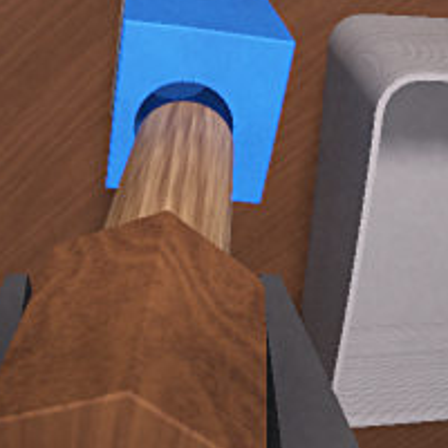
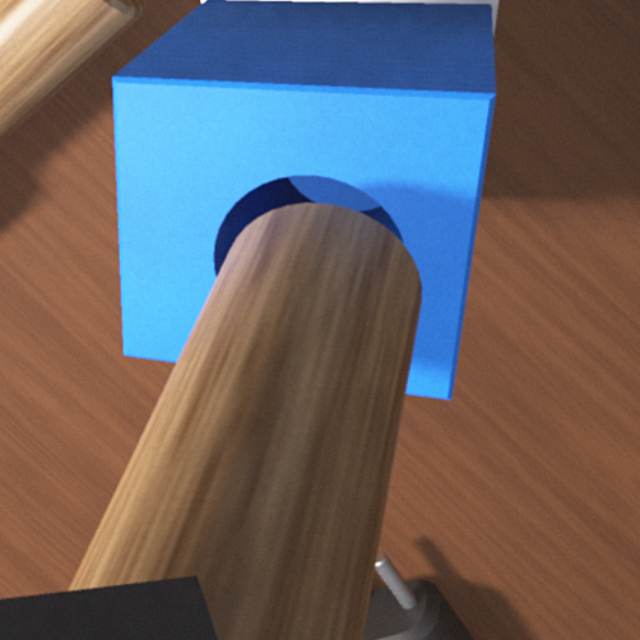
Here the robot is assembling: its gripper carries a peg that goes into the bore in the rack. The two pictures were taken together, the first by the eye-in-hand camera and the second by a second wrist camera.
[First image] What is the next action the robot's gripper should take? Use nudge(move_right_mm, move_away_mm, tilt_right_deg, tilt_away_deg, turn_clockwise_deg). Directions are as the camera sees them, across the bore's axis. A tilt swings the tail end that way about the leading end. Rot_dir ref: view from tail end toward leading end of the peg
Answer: nudge(0.3, -2.8, 7, 4, 0)
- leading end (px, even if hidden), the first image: x=184, y=146
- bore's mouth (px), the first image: x=183, y=127
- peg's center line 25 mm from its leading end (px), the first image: x=176, y=186
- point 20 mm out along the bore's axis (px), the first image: x=187, y=160
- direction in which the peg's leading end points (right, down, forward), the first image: [0.13, -0.54, 0.83]
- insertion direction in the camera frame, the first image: [0.00, -0.58, 0.81]
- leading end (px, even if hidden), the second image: x=321, y=283
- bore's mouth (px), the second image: x=307, y=266
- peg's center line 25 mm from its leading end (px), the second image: x=284, y=400
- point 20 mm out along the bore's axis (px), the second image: x=284, y=333
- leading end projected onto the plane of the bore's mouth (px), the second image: x=327, y=265
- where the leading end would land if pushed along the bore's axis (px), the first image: x=183, y=136
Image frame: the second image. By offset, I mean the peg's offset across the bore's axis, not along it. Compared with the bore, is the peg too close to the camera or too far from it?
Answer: Too close
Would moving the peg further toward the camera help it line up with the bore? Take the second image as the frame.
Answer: No
